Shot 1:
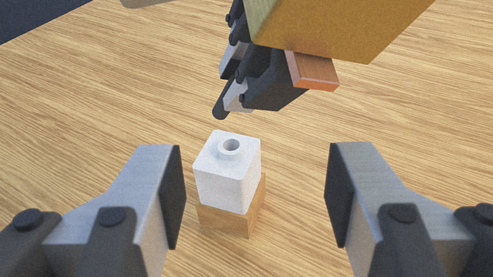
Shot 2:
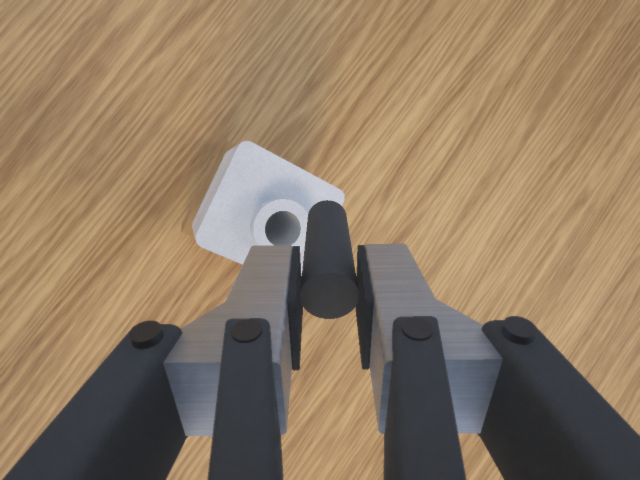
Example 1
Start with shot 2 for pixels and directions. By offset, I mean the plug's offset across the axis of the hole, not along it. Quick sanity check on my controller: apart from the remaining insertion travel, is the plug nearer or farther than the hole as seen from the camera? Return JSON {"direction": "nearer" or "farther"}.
{"direction": "farther"}
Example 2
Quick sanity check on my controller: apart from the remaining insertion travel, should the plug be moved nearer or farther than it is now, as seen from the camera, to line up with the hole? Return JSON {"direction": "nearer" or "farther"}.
{"direction": "nearer"}
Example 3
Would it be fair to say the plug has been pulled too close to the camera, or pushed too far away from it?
pushed
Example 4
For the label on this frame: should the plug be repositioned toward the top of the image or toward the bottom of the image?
Bottom
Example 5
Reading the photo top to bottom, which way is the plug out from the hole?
Toward the top
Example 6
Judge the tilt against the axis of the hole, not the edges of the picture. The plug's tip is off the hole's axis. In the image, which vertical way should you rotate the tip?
Down
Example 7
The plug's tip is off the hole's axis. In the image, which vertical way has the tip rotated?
Up
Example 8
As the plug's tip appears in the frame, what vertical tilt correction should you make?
Tip tilted down
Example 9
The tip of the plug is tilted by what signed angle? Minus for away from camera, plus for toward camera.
-9°
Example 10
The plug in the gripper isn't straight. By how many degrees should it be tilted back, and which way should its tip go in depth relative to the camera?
9°, tip toward the camera
